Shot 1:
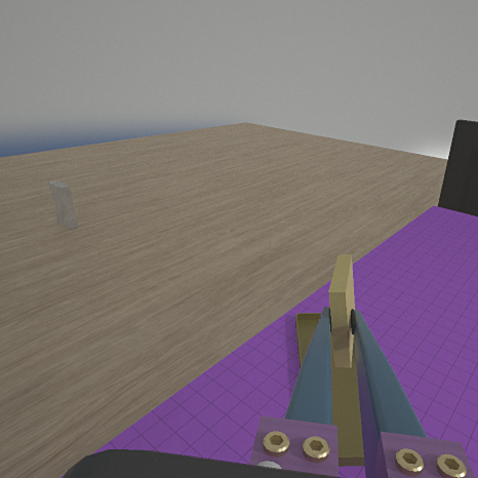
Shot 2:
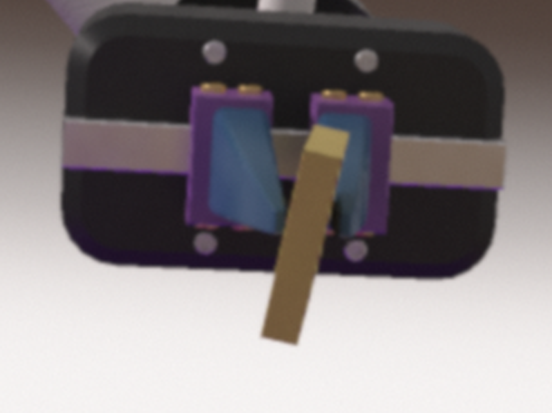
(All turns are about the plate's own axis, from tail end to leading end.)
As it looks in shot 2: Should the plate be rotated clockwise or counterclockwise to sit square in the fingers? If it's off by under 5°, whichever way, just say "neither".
counterclockwise
